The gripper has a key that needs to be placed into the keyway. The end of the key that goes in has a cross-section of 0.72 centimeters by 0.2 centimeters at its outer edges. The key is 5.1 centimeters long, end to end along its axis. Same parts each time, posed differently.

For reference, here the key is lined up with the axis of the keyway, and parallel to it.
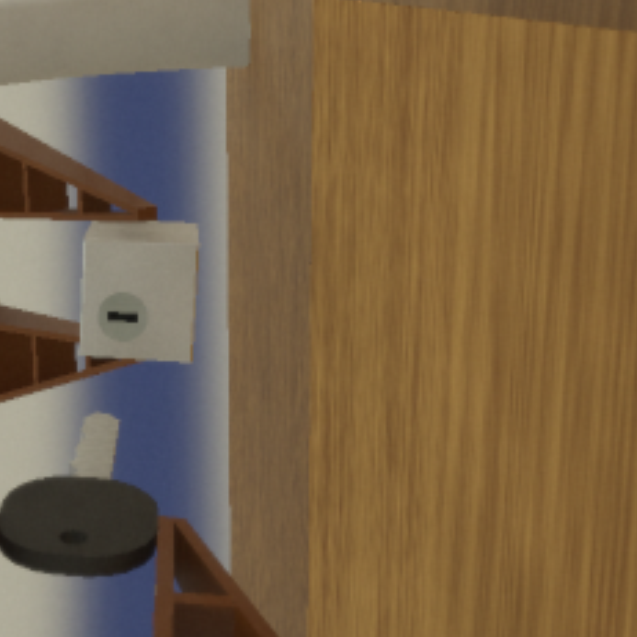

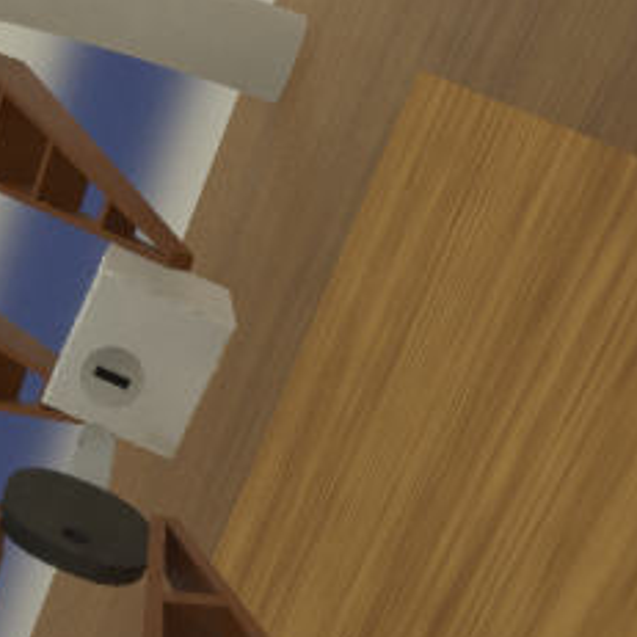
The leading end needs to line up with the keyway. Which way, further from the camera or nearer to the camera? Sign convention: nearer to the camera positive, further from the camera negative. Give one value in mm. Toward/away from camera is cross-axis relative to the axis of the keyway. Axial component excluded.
4.7
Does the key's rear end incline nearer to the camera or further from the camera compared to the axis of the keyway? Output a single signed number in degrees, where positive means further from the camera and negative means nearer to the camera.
-3
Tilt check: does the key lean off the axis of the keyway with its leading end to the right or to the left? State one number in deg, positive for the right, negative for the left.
0
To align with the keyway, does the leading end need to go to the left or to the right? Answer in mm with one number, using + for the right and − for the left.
0.8
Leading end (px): x=97, y=429
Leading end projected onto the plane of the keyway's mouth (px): x=103, y=398

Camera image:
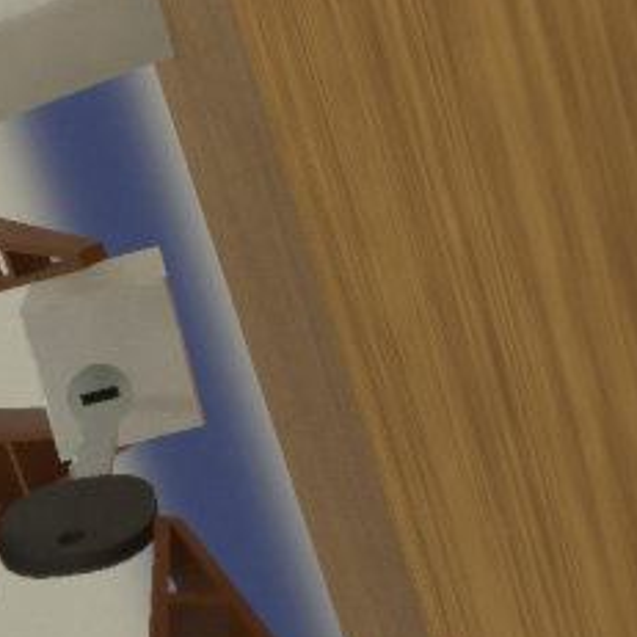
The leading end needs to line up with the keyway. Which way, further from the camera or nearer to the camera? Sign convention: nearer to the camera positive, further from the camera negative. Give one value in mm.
1.3
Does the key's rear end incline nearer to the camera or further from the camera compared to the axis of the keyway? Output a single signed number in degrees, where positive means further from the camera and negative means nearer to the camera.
1
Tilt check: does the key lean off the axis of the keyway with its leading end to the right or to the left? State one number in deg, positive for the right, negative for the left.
4
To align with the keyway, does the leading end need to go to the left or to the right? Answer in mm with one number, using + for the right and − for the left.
-0.3
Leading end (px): x=101, y=418
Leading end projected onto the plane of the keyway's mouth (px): x=101, y=402

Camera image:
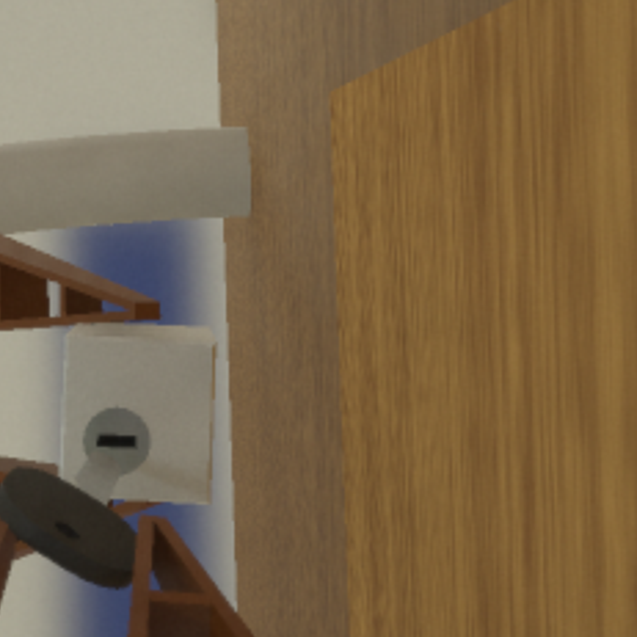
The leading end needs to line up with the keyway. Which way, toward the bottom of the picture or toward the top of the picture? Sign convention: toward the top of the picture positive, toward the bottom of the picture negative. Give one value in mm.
2.2
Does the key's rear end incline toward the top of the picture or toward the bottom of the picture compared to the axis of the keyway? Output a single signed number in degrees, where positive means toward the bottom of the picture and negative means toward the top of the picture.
0
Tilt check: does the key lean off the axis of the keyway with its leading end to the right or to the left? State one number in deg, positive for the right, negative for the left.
3
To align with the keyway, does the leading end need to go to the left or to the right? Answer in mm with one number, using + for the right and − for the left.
1.8
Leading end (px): x=105, y=459
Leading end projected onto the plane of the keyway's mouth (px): x=107, y=452
